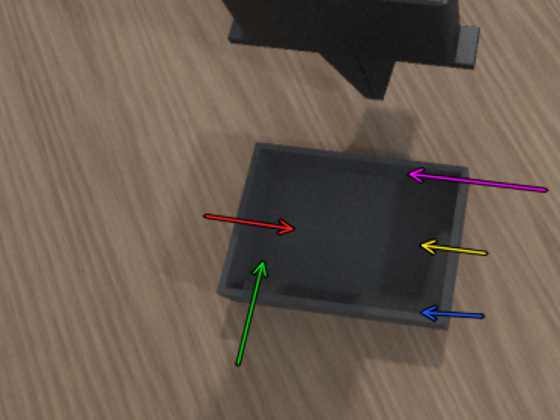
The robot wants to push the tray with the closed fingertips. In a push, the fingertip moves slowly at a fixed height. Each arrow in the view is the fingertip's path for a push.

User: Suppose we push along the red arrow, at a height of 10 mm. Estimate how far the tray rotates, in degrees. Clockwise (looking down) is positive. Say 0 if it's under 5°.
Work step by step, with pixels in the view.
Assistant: The push goes from (205, 216) to (291, 228).
In the view, it goes mostly right.
The center of mass is at (352, 236).
The push's line passes through the center of mass.
Pushing right, through the center of mass, slides it with almost no turn.
Answer: 0
